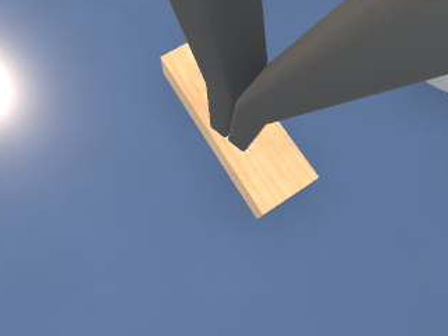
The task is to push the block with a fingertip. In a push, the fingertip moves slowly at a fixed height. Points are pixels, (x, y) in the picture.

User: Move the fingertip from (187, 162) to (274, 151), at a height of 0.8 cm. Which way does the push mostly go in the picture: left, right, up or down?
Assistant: right

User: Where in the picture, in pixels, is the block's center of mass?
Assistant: (233, 120)

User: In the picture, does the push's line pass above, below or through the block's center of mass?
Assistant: Below it

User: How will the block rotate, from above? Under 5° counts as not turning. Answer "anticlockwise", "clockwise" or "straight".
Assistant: anticlockwise
